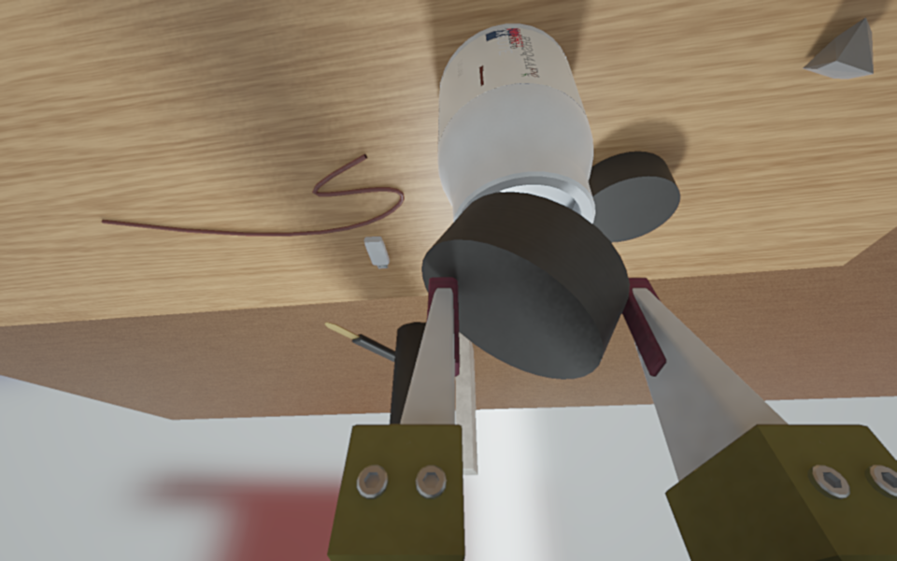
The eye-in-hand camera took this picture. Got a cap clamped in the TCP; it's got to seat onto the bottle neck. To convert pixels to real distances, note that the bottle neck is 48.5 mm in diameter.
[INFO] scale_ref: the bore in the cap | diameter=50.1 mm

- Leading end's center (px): (533, 267)
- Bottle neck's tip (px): (522, 228)
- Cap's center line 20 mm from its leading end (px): (501, 316)
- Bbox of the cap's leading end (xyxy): [458, 190, 629, 327]
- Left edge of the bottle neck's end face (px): (457, 239)
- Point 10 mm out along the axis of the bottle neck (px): (525, 251)
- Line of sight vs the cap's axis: 52°
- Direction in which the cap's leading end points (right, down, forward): [0.55, -0.69, 0.48]
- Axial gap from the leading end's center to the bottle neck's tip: 21.0 mm
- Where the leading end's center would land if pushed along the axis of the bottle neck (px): (525, 215)

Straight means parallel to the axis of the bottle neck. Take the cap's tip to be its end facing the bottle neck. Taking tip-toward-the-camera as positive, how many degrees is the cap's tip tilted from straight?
-12 degrees

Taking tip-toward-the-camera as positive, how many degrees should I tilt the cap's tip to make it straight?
12 degrees

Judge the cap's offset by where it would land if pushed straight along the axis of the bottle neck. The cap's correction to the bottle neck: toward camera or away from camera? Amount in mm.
Away from camera, 6.1 mm.

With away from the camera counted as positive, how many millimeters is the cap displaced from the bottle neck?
-6.1 mm

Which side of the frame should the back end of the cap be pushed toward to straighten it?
Right

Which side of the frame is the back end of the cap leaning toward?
Left

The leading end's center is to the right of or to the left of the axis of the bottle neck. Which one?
Right

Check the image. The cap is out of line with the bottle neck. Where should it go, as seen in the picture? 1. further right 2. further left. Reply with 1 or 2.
2
